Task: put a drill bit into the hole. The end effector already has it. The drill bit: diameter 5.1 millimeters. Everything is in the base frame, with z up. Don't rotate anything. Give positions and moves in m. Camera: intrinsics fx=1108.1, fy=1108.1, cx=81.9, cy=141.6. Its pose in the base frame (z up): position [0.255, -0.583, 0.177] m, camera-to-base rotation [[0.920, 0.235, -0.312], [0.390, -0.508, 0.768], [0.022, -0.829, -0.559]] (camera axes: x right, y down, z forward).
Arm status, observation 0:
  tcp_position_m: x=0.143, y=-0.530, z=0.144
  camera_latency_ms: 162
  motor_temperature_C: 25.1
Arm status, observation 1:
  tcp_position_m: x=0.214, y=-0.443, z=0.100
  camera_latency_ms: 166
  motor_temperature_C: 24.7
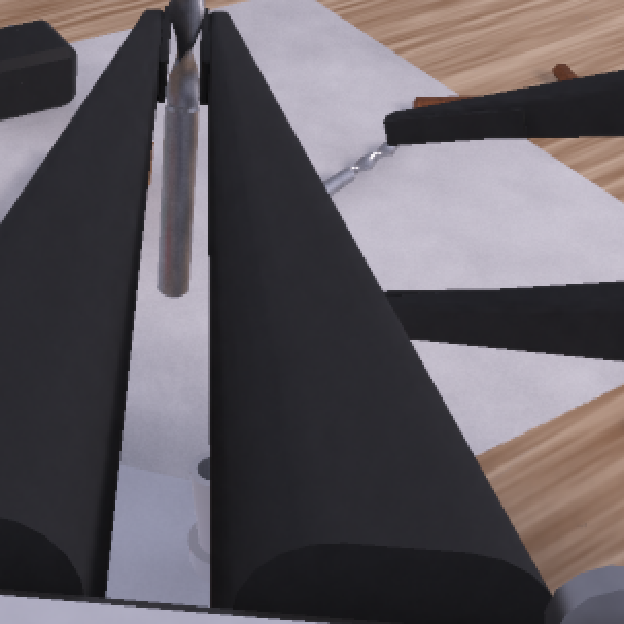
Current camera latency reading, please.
166 ms

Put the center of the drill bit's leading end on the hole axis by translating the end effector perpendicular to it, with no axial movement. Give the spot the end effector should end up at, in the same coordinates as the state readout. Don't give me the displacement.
x=0.216, y=-0.439, z=0.100

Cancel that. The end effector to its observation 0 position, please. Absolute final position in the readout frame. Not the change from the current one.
x=0.143, y=-0.530, z=0.144

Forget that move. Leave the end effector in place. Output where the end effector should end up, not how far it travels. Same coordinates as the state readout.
x=0.214, y=-0.443, z=0.100
